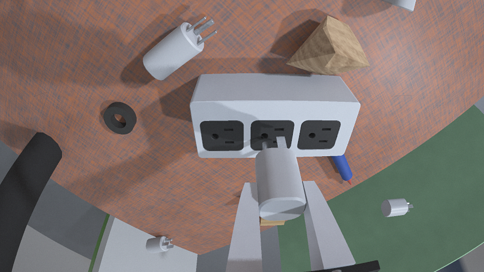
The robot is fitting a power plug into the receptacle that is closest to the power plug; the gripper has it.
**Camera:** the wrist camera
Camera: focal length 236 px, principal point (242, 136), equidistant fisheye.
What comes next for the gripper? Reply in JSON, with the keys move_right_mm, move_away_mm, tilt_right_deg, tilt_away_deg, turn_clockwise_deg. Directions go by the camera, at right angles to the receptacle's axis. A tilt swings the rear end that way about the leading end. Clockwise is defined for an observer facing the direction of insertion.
{"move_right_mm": 0.2, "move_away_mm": 0.0, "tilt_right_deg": 0, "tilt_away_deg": 0, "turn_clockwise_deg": 0}
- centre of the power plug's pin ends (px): (272, 143)
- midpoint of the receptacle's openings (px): (271, 136)
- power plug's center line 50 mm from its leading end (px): (280, 198)
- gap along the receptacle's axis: 8.6 mm
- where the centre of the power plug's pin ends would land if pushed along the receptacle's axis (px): (271, 136)
